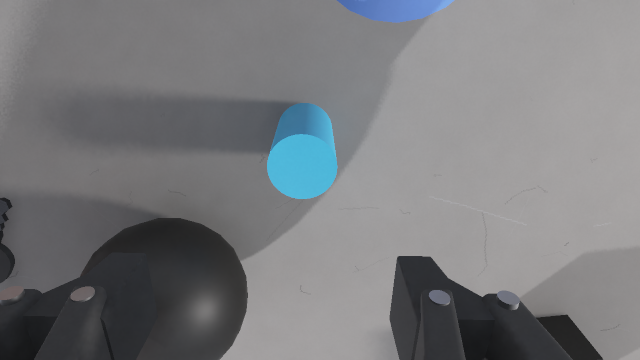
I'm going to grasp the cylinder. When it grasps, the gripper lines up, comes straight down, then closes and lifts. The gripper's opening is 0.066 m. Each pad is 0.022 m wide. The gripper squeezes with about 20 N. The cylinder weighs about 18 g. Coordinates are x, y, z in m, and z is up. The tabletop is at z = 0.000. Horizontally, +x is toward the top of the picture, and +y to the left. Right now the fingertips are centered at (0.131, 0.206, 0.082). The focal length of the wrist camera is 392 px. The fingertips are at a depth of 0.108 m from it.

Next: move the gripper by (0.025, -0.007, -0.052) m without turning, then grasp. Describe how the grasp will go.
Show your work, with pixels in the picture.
Open fingertips: (211, 138) and (390, 141)
Their height above the table: 0.031 m
Way in: clear.
The fingers overlap it by 0.013 m from their tips.
Width at the pads: 0.023 m
Once gripped, the pads press on it head-on.
Weight: about 18 g
Center of mass: (303, 146), 0.004 m horizontally from the middle of where it's gripped
The pads can hold that.
Answer: It's held firmly, and lifts cleanly.

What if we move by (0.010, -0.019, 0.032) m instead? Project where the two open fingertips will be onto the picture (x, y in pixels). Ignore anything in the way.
(180, 352) and (525, 354)

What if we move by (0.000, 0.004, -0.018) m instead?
(162, 249) and (371, 252)

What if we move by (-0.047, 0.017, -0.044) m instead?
(171, 306) and (326, 307)
